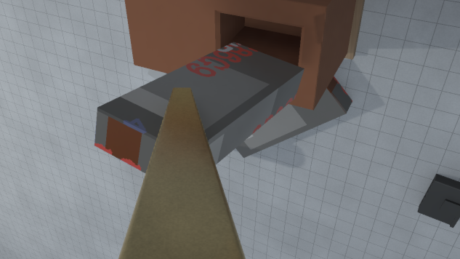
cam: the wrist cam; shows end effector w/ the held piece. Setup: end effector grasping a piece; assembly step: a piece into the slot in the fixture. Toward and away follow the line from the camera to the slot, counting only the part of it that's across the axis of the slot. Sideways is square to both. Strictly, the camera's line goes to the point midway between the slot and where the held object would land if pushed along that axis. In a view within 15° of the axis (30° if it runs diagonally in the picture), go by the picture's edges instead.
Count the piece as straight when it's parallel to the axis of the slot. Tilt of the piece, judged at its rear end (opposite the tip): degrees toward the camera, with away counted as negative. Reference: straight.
10°
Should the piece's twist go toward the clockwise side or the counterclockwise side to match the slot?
counterclockwise
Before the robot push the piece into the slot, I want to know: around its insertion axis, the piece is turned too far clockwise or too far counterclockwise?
Too far clockwise
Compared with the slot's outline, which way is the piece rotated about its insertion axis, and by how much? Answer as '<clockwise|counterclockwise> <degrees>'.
clockwise 7
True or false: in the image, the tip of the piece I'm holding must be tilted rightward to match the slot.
False
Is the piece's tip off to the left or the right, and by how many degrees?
The right, 10°
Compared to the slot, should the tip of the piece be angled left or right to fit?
Left.
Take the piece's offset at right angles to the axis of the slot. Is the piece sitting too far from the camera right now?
No
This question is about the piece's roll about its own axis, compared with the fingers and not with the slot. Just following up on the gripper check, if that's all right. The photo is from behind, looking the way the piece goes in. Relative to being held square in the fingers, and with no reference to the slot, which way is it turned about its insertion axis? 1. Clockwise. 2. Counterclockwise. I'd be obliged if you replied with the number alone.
1
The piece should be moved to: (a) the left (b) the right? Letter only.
a
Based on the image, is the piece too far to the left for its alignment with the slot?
No
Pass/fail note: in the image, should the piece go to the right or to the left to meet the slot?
To the left
